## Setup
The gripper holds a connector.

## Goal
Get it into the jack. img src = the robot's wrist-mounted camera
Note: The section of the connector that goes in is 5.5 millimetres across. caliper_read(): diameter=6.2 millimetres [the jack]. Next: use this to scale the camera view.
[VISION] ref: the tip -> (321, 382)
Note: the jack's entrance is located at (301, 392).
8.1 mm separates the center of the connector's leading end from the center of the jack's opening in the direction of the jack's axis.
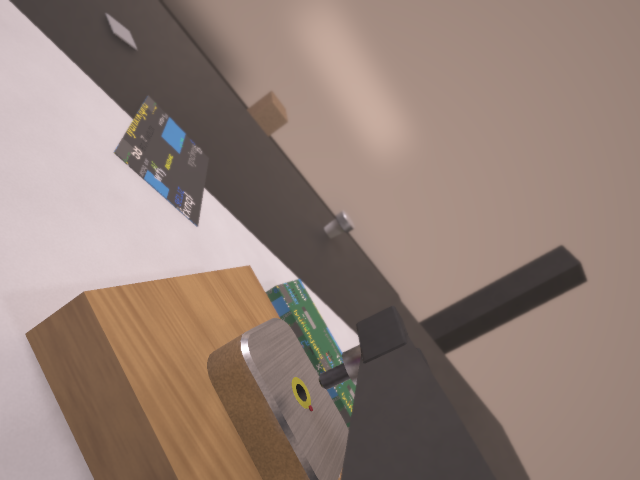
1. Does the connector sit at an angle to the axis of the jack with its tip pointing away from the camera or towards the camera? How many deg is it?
4° towards
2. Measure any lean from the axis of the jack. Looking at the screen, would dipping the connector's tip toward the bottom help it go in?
Yes
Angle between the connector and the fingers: 90°
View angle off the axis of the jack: 64°
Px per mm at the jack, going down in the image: 3.1
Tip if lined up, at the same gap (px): (321, 381)
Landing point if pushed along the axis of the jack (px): (301, 393)
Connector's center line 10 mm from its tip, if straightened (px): (346, 369)
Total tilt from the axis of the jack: 5°
